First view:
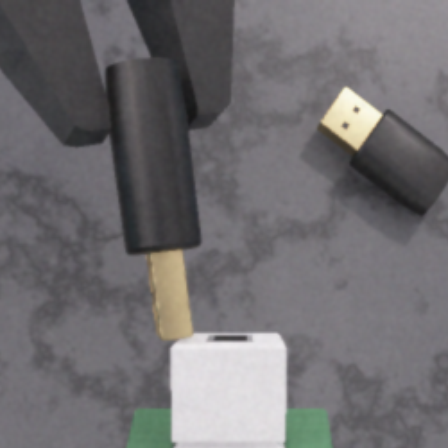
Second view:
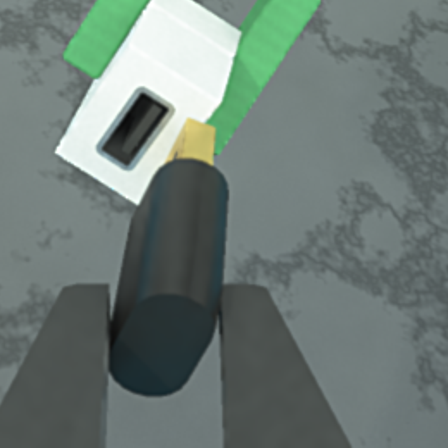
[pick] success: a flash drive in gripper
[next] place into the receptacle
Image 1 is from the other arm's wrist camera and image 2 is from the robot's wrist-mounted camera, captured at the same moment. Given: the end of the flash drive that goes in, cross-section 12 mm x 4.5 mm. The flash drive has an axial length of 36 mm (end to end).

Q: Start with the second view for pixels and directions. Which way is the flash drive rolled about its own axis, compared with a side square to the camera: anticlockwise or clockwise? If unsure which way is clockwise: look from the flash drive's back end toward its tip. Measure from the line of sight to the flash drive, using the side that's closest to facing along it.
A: Clockwise
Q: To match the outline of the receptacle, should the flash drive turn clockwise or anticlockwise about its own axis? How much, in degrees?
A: 9 degrees clockwise
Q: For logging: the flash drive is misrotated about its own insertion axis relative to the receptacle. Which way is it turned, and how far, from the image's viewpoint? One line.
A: counterclockwise 9 degrees
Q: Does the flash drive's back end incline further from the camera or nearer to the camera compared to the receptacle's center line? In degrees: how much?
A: 1 degree further
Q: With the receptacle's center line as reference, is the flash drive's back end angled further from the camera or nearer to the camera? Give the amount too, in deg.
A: 1 degree further
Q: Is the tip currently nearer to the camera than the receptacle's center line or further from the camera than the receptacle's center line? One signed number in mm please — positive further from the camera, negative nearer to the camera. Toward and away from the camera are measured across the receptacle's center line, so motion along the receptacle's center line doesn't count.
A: 0.3
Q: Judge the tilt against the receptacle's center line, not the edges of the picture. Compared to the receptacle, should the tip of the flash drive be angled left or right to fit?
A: Right.
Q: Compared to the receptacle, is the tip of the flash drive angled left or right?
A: Left.
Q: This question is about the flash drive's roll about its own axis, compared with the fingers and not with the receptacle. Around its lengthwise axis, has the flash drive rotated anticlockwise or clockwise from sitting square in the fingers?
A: Clockwise
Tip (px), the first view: (174, 336)
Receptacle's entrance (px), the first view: (230, 338)
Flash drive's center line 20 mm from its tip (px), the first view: (155, 192)
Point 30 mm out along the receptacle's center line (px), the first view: (229, 119)
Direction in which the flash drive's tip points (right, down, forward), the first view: [0.11, 0.97, 0.20]
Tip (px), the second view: (186, 152)
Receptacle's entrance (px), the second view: (134, 129)
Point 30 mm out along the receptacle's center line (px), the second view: (76, 265)
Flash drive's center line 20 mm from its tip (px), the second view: (173, 249)
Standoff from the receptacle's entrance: 0.4 mm
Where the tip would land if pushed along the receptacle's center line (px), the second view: (186, 151)
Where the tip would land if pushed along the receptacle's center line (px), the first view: (174, 339)
